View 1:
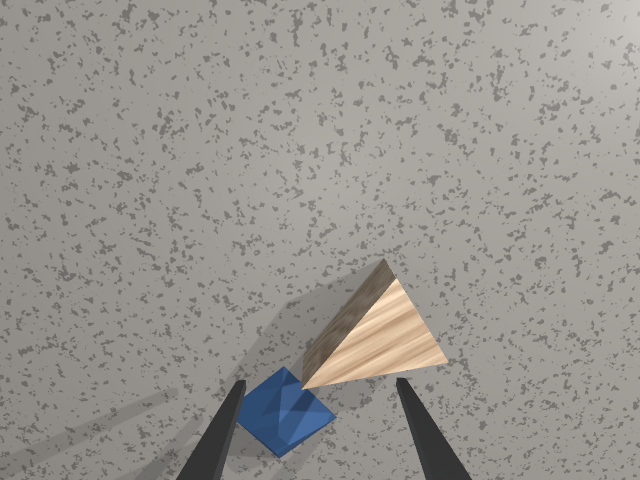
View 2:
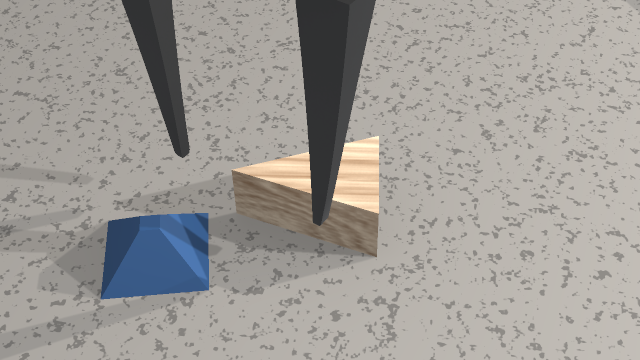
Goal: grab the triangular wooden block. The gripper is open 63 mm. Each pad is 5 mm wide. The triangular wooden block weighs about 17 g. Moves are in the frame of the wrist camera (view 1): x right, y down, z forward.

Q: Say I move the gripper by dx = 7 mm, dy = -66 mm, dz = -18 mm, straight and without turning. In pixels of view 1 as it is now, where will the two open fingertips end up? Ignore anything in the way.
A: [254, 224] and [426, 222]

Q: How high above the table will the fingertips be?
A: 20 mm

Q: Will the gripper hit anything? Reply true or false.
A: true
